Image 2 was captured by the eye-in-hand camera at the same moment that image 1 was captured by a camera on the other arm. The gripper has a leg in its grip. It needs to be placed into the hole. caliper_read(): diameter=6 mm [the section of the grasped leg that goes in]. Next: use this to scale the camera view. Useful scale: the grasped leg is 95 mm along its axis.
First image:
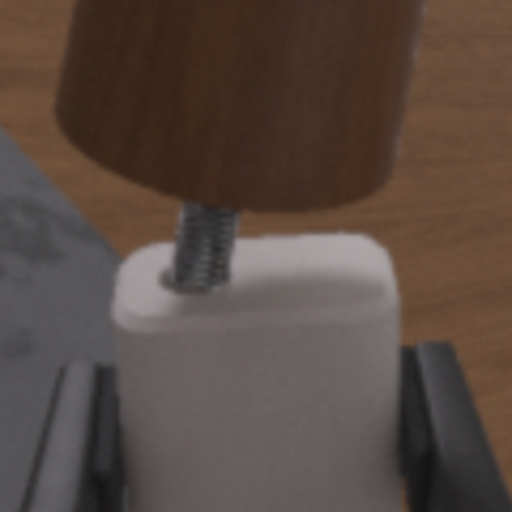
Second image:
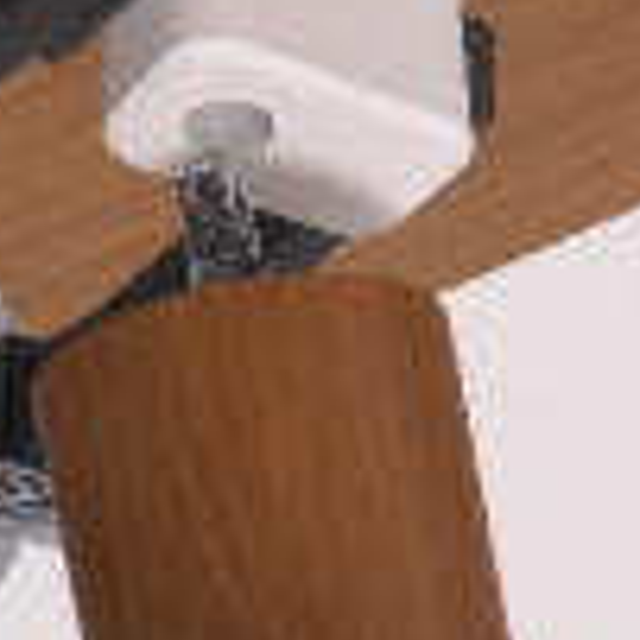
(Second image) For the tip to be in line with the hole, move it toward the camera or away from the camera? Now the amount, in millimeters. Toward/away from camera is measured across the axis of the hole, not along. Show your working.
The second image: tip at [207, 176], hole at [227, 131]
The first image: tip at [197, 276], hole at [195, 276]
Let g be the gap along the axis, d the offset away from the second image's camera, and s the offset to the right in the second image
s ≈ -1.7 mm
In the second image it looks 3.6 mm out along the axis: 0.8 g + 0.6 d = 3.6
In the first image it looks -0.1 mm out along the axis: 0.89 g - 0.4 d + 0.22 s = -0.1
Solving: g = 1.9 mm, d = 3.5 mm
Final answer: Toward, 3.5 mm

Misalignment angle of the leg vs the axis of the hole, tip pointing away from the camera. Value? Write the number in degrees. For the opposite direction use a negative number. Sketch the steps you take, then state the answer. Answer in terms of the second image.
If it were straight, the leg would be seen about 54° from end-on
It's seen about 64° from end-on
Its tail end leans 64 - 54 = 10° away from the camera, so its tip points toward the camera
Final answer: -10

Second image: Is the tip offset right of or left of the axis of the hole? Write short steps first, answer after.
Tip at [207, 176], hole at [227, 131]
Gap along the axis ≈ 1.9 mm
Pushed straight in, it lands at [207, 157]
Its miss has a component of 21.0 px left
Scale that way ≈ 12.56 px/mm
Offset = 21.0 / 12.56 = 1.7 mm
Final answer: Left

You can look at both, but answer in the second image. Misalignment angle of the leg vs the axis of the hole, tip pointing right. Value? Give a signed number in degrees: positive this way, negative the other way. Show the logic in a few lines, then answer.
Tip at [207, 176]
30 mm back along its center line: [276, 527]
If it were straight, that would be at [212, 509]
The difference has a component of 63.9 px right
At about 13.49 px/mm, that's 63.9 / 13.49 = 4.7 mm
Its tail end leans asin(4.7 / 30) = 9° that way, so its tip points left
Final answer: -9

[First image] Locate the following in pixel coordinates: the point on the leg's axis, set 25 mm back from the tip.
[243, 44]

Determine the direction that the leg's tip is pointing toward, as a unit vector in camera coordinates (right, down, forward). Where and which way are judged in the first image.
[-0.20, 0.93, 0.29]

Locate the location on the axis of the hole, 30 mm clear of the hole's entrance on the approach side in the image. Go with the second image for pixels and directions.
[235, 463]

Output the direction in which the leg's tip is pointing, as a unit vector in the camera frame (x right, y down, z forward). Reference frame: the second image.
[-0.22, -0.92, 0.33]

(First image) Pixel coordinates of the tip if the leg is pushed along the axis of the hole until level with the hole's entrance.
[198, 294]

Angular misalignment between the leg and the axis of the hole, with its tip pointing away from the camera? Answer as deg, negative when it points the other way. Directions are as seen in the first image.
+4

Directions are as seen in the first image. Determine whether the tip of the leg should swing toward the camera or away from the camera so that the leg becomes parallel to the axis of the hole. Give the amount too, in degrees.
Toward, 4°
